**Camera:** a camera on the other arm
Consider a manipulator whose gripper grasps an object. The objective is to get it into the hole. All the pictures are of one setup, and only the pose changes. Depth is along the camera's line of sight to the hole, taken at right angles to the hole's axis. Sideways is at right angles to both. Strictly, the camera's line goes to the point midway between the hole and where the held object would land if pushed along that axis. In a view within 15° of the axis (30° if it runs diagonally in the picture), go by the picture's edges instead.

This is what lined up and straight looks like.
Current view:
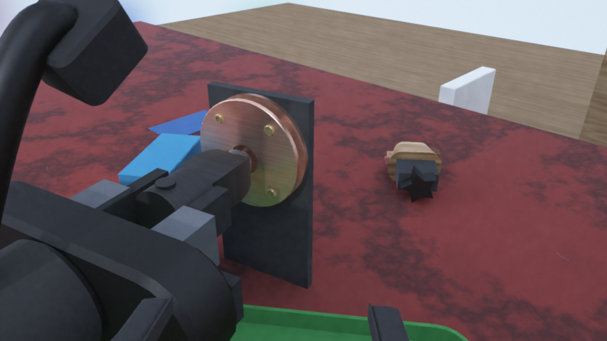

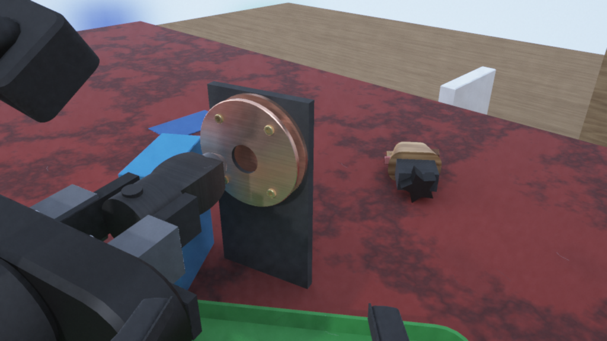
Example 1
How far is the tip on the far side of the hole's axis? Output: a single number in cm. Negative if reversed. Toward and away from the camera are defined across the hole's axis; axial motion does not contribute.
0.76
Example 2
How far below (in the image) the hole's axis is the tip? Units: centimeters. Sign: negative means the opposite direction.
-0.68
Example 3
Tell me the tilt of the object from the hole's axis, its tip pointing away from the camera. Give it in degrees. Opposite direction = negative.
-2
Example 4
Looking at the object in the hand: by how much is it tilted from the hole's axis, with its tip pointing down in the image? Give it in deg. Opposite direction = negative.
-1

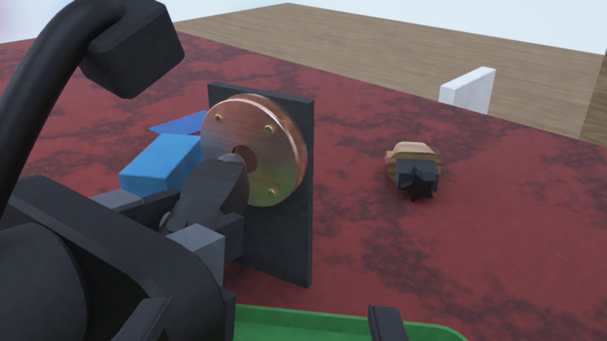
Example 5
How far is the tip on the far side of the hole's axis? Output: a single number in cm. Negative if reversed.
0.03
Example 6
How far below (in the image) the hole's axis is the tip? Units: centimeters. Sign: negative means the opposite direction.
-0.26
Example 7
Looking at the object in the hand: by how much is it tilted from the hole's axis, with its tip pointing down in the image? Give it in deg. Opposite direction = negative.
-19

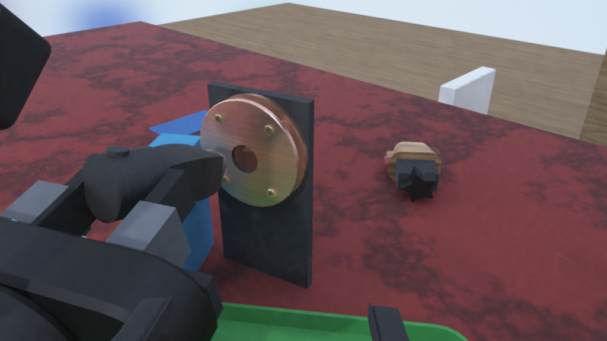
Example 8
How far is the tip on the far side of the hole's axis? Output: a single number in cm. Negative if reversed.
-0.39
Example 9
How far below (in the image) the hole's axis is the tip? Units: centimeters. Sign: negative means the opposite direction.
-0.53
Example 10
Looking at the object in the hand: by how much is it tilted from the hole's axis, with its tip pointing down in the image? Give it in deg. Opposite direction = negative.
17

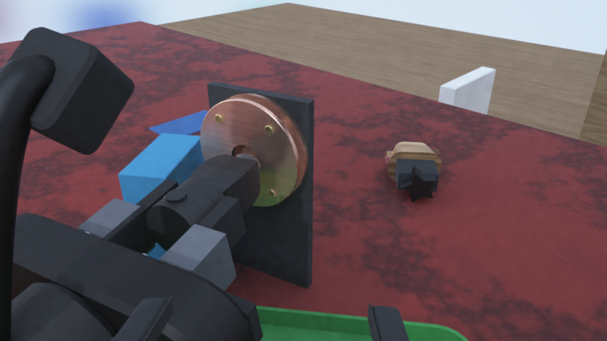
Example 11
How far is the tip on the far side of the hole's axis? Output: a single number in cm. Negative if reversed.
-0.41
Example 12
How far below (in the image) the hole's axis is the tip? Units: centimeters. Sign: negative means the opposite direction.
0.42
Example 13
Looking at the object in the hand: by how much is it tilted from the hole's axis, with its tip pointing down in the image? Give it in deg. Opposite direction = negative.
-4

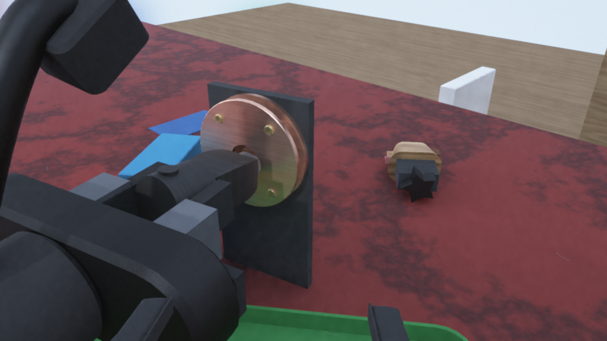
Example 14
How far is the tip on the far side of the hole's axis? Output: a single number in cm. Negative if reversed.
-0.51
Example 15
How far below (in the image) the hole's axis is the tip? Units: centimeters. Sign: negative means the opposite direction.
0.53
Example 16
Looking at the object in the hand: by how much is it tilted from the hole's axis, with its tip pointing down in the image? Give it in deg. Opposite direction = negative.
9

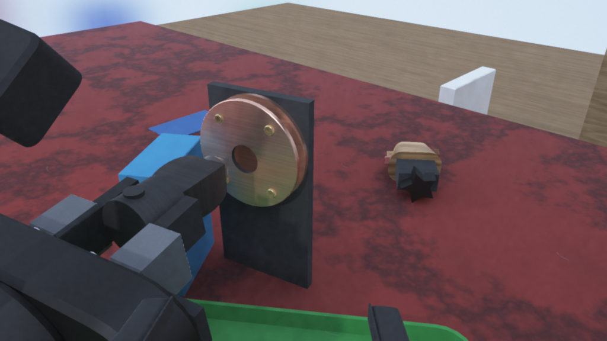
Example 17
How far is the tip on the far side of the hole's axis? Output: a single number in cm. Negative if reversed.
0.58
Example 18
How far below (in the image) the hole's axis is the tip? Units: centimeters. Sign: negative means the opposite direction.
-0.48
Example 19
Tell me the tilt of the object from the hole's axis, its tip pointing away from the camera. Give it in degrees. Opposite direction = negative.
0
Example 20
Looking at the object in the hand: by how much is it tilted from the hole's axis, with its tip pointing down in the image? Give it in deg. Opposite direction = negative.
0
